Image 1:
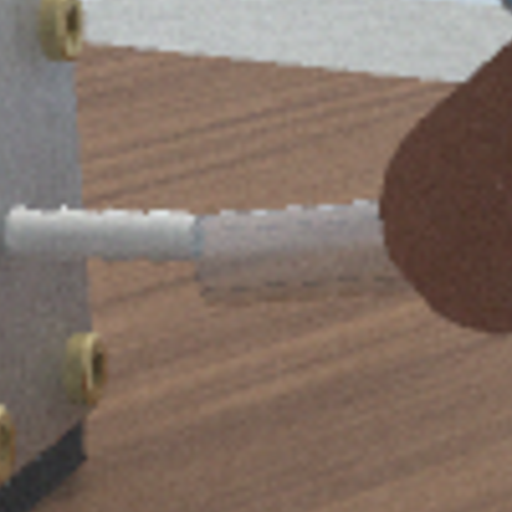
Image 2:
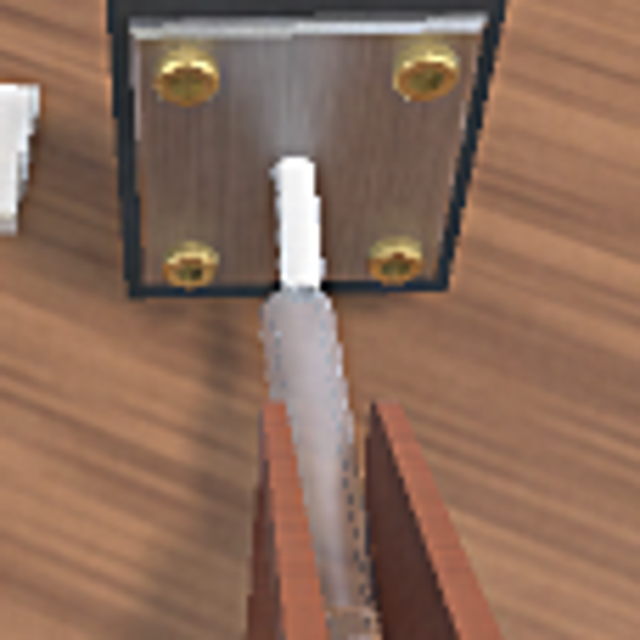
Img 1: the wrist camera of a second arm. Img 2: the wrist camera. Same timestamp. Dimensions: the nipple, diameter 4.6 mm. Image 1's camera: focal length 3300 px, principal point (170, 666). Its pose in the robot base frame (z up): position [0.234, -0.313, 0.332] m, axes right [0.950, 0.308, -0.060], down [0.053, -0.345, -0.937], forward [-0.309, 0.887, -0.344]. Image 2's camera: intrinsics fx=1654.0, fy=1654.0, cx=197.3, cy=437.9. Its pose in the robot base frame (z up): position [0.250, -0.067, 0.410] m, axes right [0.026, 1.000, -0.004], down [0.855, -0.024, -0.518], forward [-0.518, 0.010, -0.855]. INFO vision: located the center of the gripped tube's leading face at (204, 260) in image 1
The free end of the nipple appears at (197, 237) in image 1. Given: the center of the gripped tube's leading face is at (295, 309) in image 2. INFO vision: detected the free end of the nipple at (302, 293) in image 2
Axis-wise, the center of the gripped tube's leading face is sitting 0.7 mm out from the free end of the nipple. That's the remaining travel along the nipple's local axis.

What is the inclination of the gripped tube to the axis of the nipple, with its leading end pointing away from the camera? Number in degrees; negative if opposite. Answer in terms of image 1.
-2
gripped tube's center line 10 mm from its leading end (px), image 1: (320, 252)
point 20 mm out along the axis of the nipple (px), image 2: (315, 458)
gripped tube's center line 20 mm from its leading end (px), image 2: (318, 466)
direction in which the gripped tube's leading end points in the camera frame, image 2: [-0.08, -0.81, 0.58]
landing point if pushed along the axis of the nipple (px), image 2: (294, 303)
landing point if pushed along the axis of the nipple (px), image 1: (196, 260)
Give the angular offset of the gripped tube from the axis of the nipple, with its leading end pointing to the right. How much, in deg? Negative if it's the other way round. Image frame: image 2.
-4
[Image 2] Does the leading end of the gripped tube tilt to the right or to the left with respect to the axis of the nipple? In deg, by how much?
left, 4 degrees
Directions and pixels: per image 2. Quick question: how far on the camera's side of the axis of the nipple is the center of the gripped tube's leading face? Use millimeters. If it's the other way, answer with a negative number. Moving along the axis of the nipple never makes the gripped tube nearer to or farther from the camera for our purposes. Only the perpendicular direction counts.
-2
